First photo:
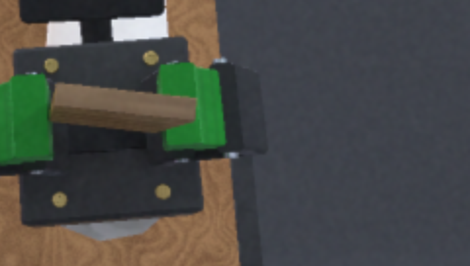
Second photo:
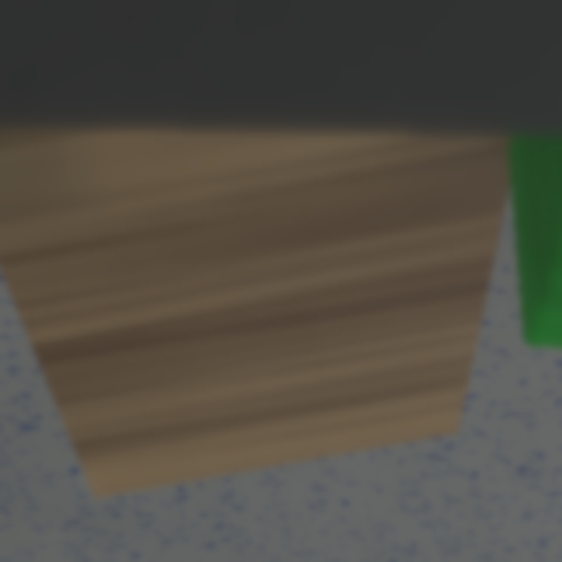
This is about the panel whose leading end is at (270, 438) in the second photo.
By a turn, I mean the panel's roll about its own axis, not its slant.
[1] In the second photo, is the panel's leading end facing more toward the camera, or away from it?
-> away

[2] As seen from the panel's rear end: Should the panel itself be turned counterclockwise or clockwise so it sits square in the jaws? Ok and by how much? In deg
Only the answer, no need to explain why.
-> 10.4° clockwise
